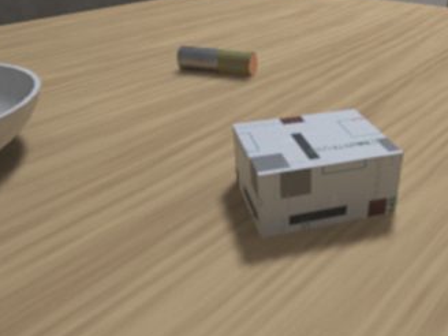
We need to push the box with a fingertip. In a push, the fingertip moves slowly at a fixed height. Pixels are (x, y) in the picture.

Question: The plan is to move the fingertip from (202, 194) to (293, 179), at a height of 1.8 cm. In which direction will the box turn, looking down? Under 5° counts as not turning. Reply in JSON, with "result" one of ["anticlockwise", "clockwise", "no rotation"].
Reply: {"result": "anticlockwise"}
